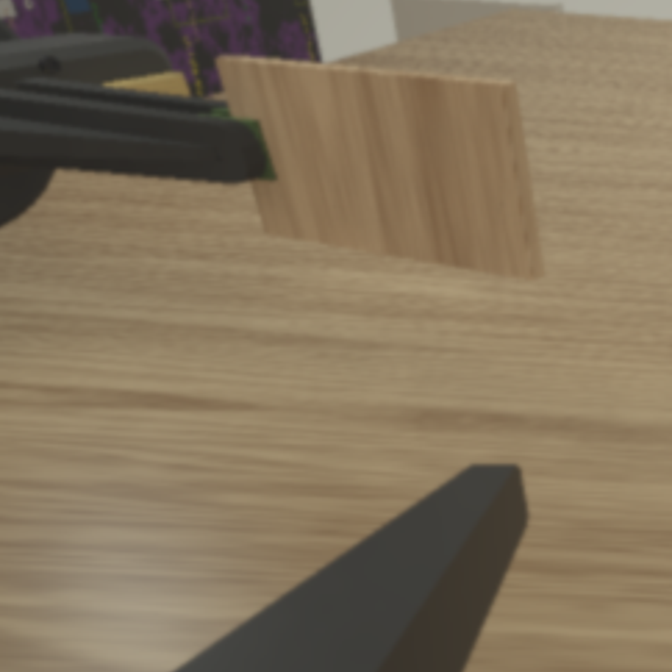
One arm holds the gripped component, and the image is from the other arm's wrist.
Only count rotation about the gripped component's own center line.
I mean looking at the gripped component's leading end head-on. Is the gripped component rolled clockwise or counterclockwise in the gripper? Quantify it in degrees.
2.5 degrees clockwise
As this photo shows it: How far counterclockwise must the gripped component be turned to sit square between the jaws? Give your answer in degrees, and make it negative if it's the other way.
2.5
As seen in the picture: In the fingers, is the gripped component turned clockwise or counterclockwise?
Clockwise
